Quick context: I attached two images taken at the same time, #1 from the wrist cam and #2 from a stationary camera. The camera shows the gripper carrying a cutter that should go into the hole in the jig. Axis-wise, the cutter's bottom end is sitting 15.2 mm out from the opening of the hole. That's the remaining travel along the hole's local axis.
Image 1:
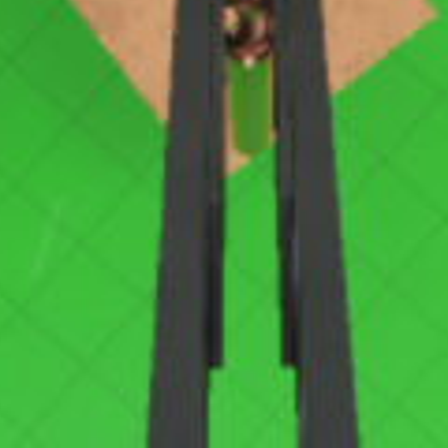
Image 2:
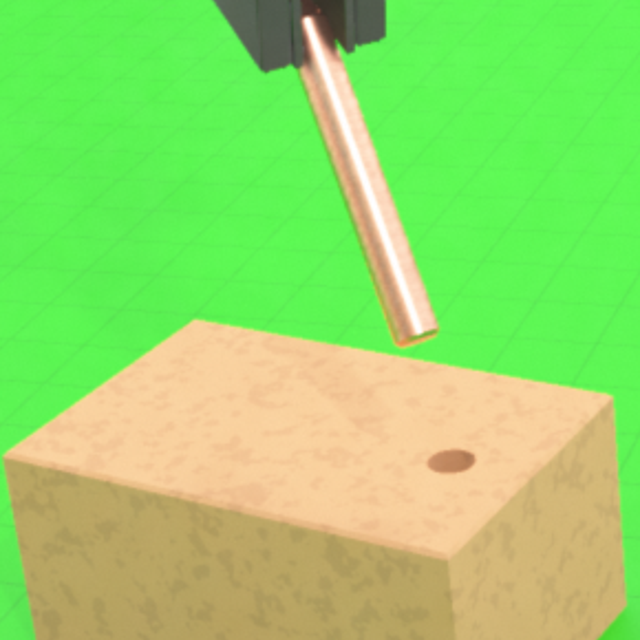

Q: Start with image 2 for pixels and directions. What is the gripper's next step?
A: Tilt the cutter's tail end 14° right and 31° to the near side, pivoting on its leading end. Move the cutter 2 mm right and 5 mm to the far side. Then guide it straight in.
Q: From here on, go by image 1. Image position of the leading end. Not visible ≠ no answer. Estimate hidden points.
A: (249, 136)
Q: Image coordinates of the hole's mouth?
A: (273, 53)
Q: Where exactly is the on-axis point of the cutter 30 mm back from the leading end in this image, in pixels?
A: (248, 42)
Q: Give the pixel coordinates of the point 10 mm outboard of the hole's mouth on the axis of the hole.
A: (280, 79)
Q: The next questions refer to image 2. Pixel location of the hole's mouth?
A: (451, 461)
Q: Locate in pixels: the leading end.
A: (418, 341)
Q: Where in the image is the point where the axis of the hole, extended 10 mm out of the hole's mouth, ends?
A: (442, 365)
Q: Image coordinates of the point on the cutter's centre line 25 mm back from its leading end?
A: (324, 79)
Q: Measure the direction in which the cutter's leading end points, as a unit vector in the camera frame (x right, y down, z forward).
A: [0.33, 0.93, -0.15]
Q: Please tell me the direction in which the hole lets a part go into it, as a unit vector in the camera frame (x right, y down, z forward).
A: [0.10, 0.92, 0.39]
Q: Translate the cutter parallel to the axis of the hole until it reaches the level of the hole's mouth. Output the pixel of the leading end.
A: (433, 491)
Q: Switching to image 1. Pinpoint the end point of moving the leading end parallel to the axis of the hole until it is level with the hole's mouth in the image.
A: (241, 91)
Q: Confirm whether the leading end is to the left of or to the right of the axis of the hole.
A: left
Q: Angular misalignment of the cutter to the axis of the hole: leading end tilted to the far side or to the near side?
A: far side
